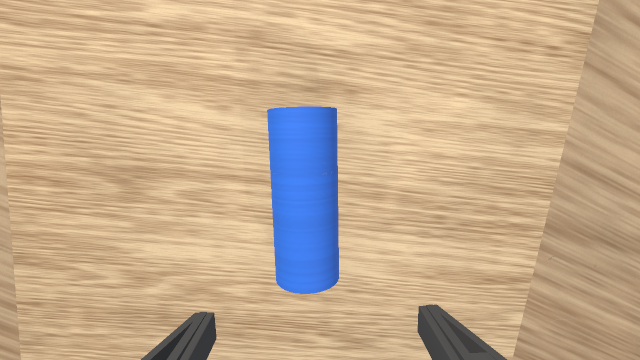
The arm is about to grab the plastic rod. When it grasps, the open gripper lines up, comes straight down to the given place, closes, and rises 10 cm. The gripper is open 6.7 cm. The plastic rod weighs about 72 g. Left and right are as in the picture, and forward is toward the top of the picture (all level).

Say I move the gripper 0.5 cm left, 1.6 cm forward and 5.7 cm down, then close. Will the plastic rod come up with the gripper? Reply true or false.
true

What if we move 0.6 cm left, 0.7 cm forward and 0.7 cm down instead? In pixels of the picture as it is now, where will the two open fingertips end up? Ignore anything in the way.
(204, 293) and (395, 287)

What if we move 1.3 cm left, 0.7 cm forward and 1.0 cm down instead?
(189, 289) and (374, 283)

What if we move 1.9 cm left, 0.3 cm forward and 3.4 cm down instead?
(197, 267) and (347, 263)

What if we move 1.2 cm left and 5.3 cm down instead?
(226, 256) and (357, 252)

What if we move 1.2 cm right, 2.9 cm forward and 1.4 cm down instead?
(258, 225) and (441, 220)

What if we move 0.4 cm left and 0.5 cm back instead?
(206, 340) and (406, 333)

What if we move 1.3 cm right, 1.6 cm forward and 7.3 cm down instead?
(279, 214) and (395, 211)

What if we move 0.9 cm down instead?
(224, 308) and (408, 303)
